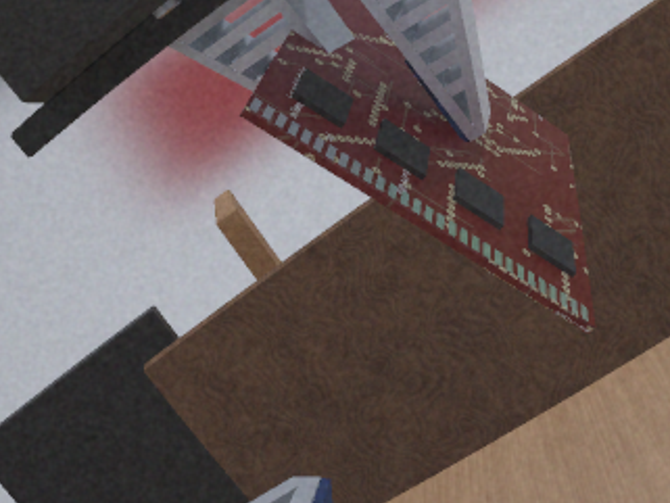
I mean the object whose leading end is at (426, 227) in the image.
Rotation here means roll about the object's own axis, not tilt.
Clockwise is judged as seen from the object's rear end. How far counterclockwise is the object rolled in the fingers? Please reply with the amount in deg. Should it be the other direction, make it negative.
-20
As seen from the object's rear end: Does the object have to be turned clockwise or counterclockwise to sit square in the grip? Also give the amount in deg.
20° counterclockwise
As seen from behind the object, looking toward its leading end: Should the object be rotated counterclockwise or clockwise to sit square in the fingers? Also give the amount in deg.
20° counterclockwise
